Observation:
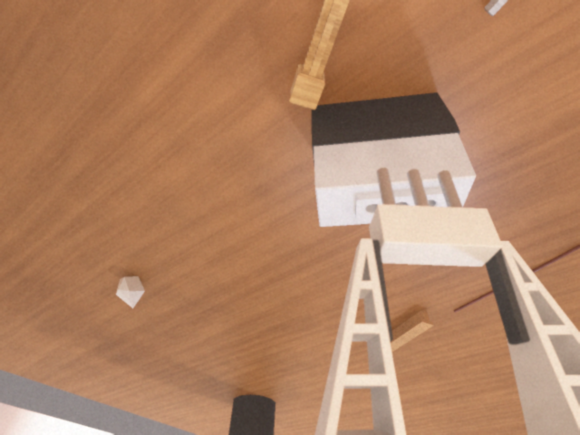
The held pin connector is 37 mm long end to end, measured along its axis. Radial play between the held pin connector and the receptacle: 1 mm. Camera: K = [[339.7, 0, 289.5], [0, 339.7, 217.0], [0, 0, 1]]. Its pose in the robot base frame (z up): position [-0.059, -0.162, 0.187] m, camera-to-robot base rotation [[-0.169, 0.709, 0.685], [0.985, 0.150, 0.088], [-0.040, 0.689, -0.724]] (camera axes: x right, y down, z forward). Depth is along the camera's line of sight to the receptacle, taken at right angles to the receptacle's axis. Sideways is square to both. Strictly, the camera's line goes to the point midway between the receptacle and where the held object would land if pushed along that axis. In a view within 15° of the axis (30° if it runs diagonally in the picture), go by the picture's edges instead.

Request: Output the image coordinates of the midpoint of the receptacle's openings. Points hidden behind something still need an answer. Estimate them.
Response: (400, 207)
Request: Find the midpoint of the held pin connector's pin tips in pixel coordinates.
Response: (413, 173)
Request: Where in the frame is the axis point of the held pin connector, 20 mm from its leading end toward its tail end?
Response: (424, 213)
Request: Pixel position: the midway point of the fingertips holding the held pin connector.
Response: (431, 244)
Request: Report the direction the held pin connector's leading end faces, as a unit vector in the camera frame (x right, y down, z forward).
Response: [0.02, -0.80, 0.60]
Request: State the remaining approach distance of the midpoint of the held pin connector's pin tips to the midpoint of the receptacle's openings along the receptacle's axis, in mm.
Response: 1.8 mm
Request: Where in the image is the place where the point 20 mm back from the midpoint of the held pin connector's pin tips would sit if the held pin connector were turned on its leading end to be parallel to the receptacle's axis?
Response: (424, 213)
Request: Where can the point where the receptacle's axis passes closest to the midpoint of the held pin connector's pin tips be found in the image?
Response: (401, 210)
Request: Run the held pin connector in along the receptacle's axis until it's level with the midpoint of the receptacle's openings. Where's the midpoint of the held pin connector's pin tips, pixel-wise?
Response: (412, 169)
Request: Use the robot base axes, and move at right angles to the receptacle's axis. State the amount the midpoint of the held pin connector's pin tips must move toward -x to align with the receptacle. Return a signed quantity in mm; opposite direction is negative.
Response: -22.7
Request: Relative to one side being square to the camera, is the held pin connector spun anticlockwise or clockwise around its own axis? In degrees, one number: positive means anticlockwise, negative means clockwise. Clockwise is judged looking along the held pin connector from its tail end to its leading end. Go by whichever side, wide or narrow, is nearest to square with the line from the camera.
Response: -28
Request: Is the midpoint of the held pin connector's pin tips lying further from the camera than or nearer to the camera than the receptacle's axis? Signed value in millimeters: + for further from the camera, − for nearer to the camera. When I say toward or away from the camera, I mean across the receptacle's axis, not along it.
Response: -22.3
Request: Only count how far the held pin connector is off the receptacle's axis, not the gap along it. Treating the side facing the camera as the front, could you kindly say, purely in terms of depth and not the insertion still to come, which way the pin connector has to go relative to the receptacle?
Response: Toward the back
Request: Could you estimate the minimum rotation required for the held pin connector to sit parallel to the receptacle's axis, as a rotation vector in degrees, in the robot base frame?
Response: [0, 0, 0]
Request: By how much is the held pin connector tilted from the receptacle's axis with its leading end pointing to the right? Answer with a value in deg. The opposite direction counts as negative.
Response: 0
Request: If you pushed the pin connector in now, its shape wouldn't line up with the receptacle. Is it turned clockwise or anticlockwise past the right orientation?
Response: It's turned clockwise past it.
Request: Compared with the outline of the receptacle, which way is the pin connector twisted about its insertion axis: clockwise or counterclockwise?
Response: It's twisted clockwise.
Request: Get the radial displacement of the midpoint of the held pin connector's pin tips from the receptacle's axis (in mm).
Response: 23.7
